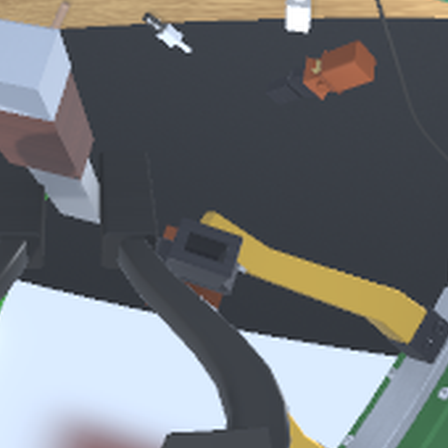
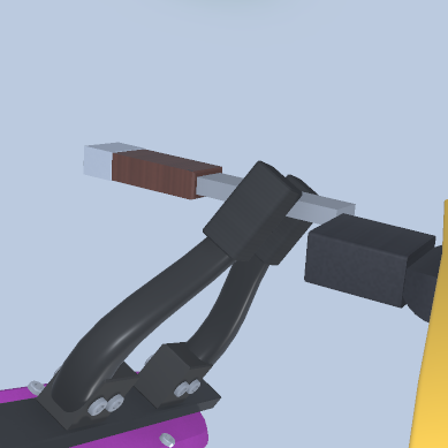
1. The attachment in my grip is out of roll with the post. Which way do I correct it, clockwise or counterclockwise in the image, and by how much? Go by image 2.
Clockwise, by 4.3°.

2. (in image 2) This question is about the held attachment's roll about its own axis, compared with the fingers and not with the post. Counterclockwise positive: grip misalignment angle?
-16.9°

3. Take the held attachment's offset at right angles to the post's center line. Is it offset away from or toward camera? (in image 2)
Toward

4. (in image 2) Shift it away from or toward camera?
Away

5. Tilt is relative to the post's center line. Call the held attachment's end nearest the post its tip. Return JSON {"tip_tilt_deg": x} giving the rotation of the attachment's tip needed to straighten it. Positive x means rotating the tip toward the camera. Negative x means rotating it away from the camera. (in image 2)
{"tip_tilt_deg": -2.9}

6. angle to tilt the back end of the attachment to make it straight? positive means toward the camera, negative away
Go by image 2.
+2.9°

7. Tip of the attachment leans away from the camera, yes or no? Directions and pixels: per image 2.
No

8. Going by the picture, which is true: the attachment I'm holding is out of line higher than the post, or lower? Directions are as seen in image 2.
lower
